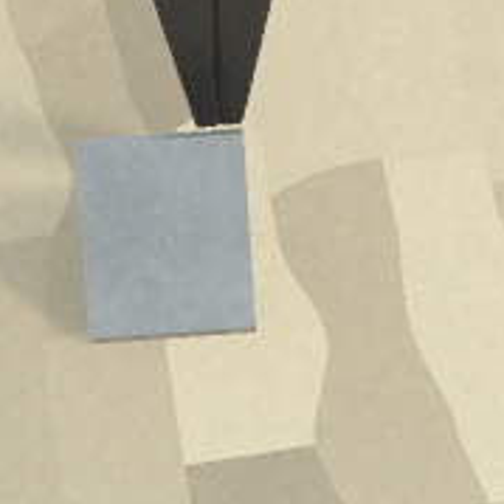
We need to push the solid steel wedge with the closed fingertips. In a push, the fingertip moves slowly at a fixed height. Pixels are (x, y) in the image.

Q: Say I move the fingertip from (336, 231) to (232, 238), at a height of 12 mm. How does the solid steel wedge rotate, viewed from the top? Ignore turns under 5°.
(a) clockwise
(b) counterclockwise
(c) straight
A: c
